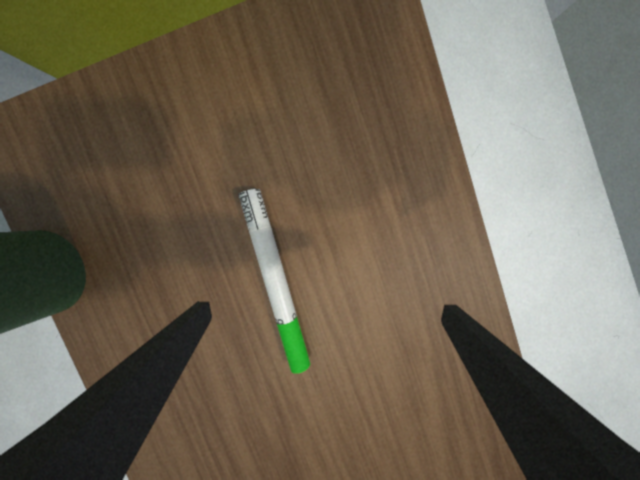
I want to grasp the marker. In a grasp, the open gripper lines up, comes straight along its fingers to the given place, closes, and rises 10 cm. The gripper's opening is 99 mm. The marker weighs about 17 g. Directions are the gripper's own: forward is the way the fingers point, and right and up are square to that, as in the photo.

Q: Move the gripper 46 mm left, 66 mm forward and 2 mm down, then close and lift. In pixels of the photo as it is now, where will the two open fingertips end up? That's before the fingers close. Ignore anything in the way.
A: (189, 251) and (330, 252)

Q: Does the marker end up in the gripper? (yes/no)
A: no

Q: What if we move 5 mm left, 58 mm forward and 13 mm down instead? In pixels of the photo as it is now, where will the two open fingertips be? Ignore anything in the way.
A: (245, 270) and (392, 272)

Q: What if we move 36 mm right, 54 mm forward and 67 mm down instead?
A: (307, 339) and (443, 341)
